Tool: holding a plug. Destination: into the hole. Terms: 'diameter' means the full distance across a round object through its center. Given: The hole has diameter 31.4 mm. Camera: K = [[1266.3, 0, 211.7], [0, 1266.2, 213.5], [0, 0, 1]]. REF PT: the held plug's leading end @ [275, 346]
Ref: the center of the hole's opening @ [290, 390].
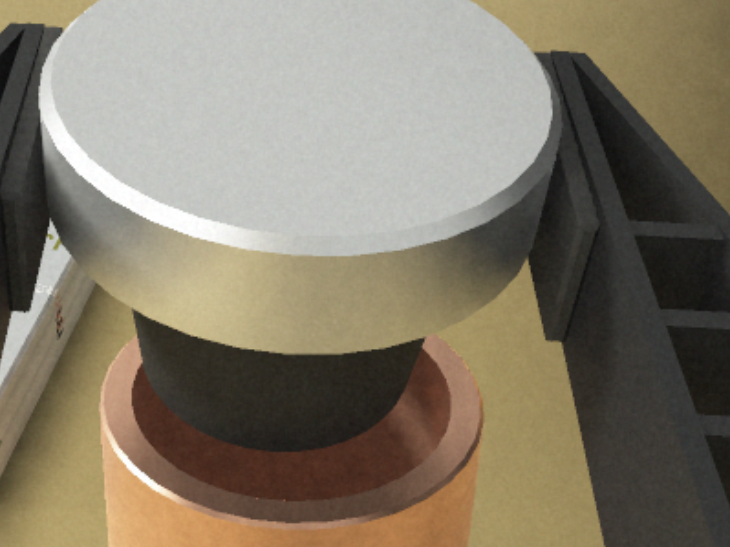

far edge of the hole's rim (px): [291, 302]
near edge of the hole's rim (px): [288, 500]
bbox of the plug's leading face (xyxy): [140, 256, 410, 451]
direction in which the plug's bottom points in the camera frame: [-0.03, 0.77, 0.64]
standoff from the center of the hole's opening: 3 mm
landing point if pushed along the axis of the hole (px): [275, 366]
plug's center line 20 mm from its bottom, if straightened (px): [279, 169]
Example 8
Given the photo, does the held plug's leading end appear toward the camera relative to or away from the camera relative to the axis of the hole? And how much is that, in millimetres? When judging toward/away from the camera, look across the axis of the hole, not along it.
4 mm away
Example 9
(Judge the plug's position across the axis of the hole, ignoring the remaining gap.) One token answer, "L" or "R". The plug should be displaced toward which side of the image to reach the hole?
R
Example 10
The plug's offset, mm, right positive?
-2 mm
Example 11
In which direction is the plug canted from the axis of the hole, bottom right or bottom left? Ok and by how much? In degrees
2.9° left
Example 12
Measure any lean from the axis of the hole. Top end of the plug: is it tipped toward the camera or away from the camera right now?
toward
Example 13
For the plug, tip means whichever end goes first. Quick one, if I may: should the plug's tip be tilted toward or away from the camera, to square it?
Toward
